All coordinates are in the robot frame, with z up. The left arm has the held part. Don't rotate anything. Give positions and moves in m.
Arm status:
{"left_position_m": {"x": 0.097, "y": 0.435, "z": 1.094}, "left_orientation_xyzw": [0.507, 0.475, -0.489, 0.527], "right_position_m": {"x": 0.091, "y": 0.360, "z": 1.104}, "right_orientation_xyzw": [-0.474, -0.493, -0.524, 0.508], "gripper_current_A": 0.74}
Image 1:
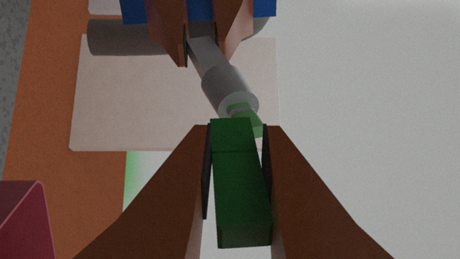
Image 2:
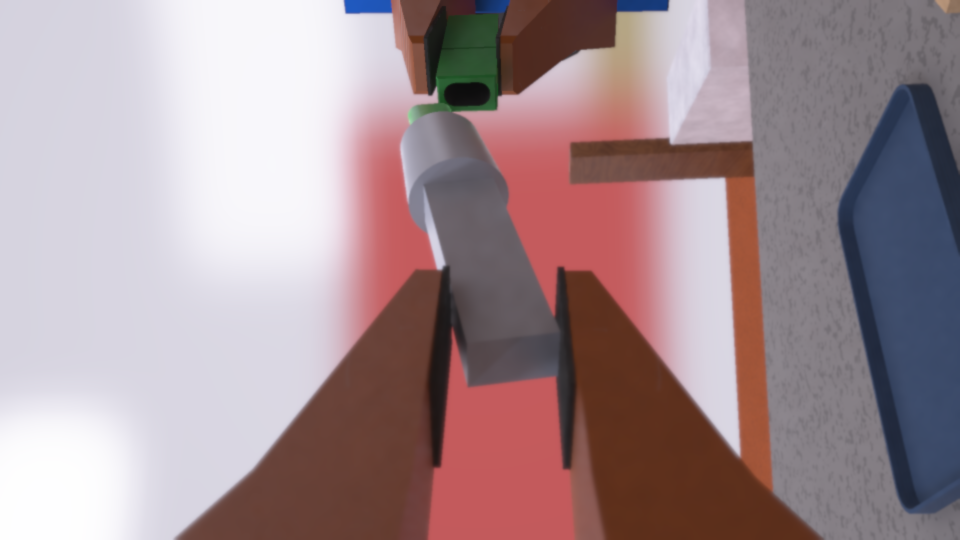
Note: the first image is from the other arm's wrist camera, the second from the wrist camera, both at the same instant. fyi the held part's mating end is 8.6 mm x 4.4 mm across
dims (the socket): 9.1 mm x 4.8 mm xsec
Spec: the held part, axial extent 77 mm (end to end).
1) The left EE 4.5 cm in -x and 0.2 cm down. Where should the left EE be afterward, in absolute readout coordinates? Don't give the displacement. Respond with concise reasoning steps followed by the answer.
Now at {"x": 0.097, "y": 0.435, "z": 1.094}
Move by {"x": -0.045, "y": 0.000, "z": -0.002}
x: 0.097 - 0.045 = 0.052
y: 0.435 + 0.000 = 0.435
z: 1.094 - 0.002 = 1.092
Final answer: {"x": 0.052, "y": 0.435, "z": 1.092}
